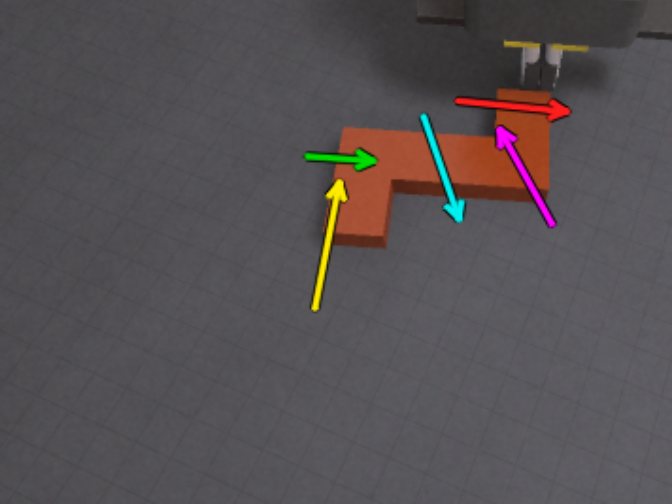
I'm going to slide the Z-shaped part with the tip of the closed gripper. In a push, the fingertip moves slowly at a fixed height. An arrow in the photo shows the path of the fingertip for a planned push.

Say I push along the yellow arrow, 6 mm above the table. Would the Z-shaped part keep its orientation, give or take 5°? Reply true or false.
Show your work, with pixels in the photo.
The push goes from (314, 308) to (339, 182).
In the photo, it goes mostly up.
The center of mass is at (444, 165).
The push's line passes left of the center of mass.
Pushing up, left of the center of mass, turns it clockwise.
Answer: false
